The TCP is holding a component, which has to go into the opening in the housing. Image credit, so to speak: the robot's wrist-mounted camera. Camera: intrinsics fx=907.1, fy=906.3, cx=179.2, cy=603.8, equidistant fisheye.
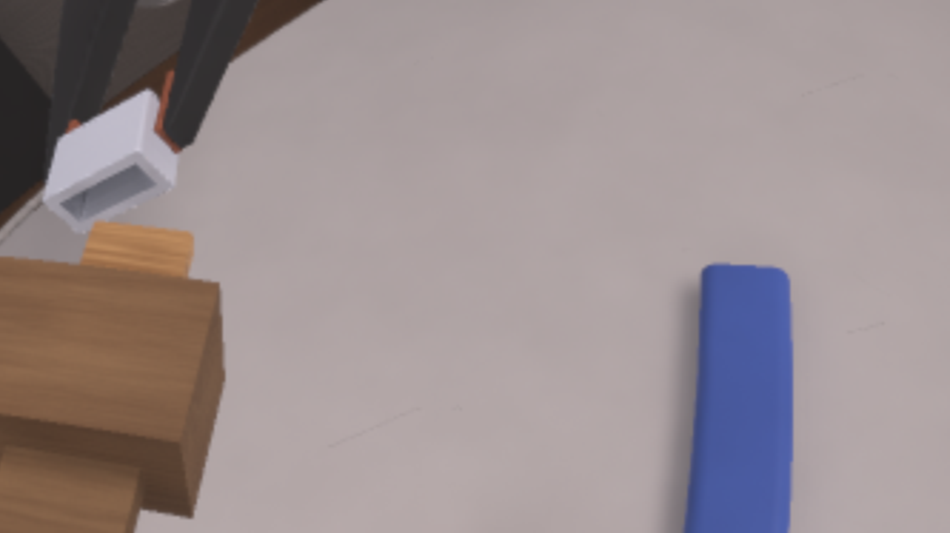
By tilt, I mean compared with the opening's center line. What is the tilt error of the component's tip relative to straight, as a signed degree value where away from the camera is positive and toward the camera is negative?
-9°
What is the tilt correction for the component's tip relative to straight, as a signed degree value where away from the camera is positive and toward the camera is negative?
+9°
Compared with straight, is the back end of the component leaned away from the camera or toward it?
Away from the camera
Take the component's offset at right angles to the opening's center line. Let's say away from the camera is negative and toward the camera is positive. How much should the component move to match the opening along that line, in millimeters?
-19 mm
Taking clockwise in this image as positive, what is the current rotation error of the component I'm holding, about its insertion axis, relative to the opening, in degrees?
+33°
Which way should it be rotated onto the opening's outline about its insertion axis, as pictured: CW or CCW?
CCW
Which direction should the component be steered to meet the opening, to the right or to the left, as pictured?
It should be steered to the left.
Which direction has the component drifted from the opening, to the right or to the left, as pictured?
It has drifted to the right.
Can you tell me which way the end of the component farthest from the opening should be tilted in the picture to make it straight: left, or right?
Right
